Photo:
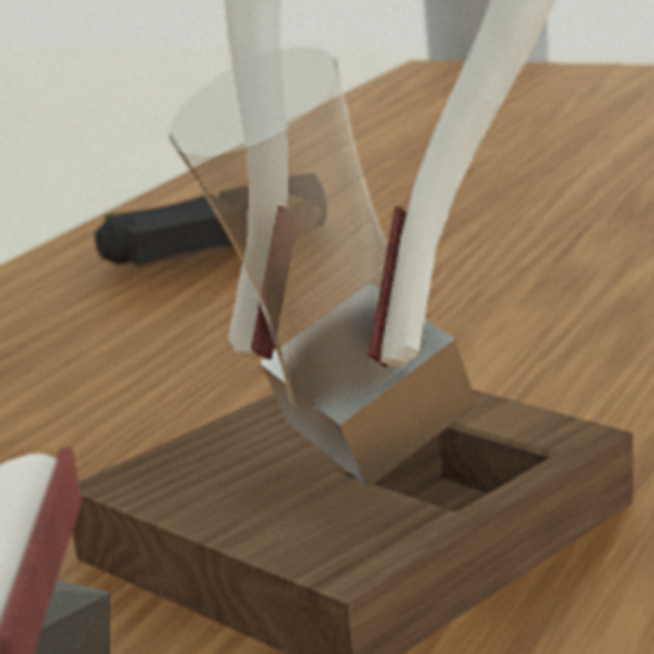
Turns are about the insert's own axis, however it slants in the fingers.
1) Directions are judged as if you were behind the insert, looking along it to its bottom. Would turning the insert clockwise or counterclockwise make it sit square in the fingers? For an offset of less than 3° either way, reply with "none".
Counterclockwise
